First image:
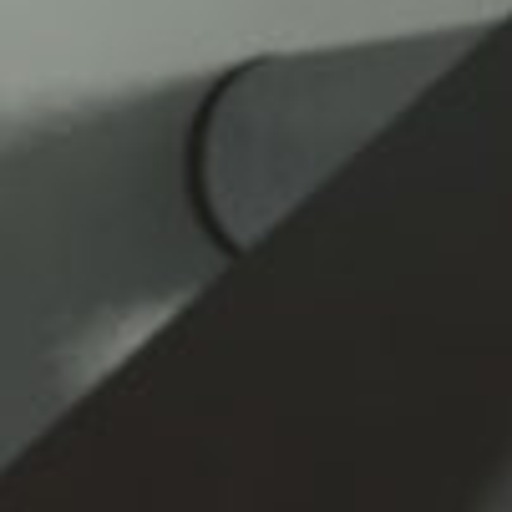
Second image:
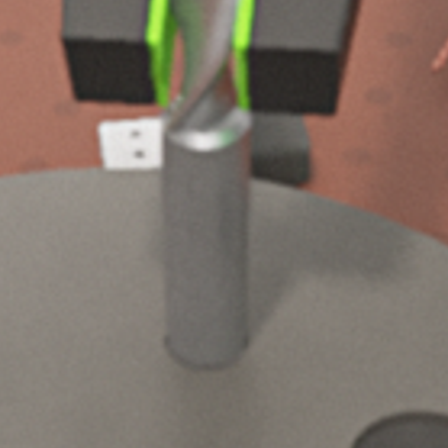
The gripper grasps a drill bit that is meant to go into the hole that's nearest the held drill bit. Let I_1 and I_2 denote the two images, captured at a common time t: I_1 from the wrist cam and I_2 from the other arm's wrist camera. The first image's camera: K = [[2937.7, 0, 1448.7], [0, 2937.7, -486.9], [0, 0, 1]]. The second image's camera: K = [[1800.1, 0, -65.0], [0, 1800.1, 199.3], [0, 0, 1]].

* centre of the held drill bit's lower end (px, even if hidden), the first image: [277, 160]
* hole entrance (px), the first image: [275, 160]
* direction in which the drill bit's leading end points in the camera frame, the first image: [-0.87, 0.20, 0.45]
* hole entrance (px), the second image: [206, 340]
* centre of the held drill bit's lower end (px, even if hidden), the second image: [206, 340]
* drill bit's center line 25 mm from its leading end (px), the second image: [205, 197]
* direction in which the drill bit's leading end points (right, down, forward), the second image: [0.10, 0.75, 0.65]
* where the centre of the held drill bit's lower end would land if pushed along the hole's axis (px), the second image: [206, 341]
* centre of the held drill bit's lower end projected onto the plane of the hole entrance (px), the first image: [275, 160]
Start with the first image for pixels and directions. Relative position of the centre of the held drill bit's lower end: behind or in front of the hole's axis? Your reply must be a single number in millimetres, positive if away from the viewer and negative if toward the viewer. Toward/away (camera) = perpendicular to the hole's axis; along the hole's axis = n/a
0
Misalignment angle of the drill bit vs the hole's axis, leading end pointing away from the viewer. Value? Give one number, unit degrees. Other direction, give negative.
0
